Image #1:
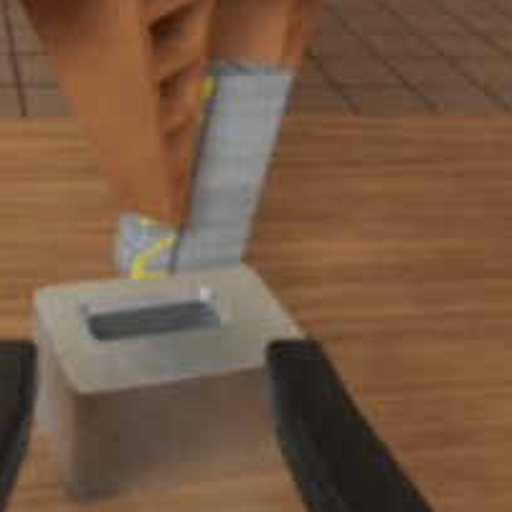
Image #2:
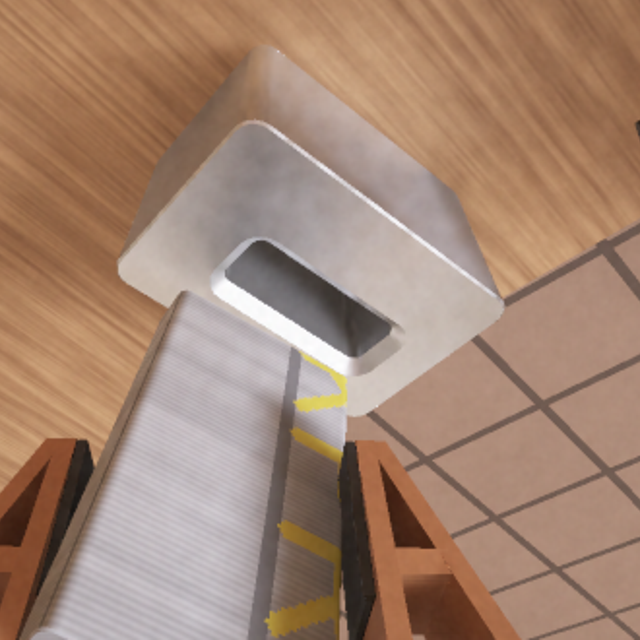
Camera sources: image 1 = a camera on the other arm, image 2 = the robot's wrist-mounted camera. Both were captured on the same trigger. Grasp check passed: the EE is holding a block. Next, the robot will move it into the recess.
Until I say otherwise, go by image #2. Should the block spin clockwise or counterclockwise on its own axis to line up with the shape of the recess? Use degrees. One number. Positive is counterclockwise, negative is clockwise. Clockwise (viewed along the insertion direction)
-8.8

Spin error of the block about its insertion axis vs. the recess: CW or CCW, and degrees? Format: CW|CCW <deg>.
CCW 8.8

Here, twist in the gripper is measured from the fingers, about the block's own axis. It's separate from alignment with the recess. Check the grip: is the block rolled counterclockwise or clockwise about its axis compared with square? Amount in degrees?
Clockwise, 29.0°

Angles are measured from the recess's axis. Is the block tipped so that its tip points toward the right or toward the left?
Its tip points toward the right.

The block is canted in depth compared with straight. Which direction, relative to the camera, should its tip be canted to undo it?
Toward the camera
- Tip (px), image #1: (177, 261)
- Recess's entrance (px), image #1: (154, 313)
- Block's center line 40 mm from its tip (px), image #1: (221, 77)
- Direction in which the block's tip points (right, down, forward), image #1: [-0.17, 0.82, 0.54]
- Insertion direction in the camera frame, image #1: [-0.07, 0.80, 0.60]
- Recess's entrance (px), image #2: (310, 311)
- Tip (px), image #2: (253, 353)
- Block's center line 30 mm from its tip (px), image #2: (204, 568)
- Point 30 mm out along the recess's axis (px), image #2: (316, 499)
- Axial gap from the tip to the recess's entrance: 0.008 m
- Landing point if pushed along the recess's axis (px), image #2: (256, 311)
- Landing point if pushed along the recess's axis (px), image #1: (173, 294)

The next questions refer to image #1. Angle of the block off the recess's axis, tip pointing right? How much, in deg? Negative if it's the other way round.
-5.3
